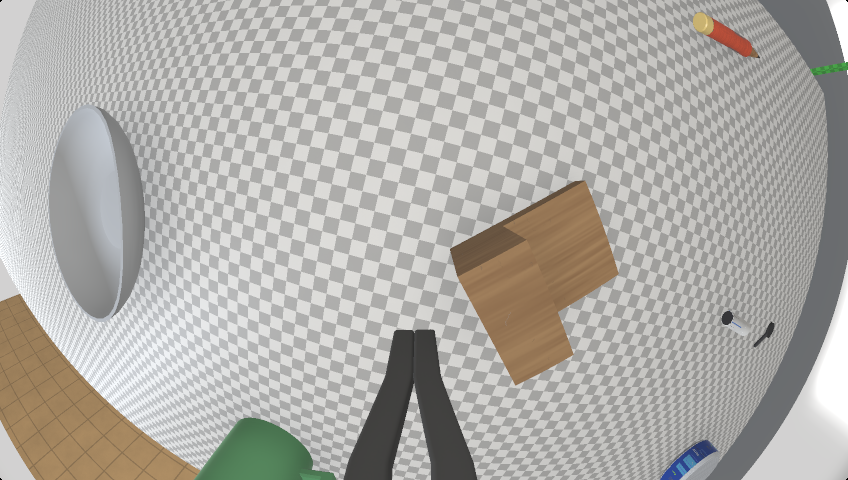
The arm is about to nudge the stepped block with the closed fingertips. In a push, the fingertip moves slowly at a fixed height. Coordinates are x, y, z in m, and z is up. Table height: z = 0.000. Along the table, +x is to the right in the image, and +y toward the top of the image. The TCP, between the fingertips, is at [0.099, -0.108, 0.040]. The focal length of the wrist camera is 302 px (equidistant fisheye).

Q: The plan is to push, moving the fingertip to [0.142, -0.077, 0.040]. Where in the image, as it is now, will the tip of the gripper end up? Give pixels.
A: [514, 270]

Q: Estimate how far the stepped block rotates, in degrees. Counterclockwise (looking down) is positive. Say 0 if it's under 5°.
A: -23
